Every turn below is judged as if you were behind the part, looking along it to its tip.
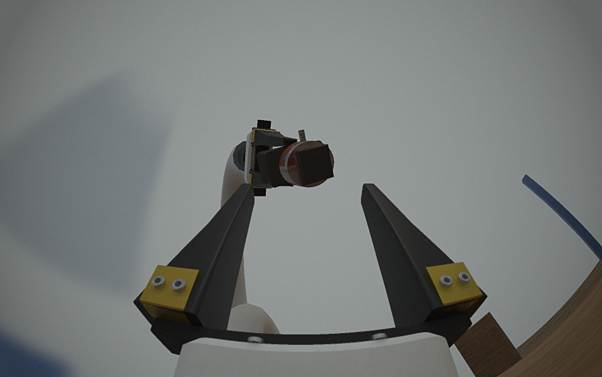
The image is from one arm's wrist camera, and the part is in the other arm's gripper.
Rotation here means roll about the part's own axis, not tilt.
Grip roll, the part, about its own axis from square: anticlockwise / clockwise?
clockwise
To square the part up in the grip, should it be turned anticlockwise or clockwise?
anticlockwise
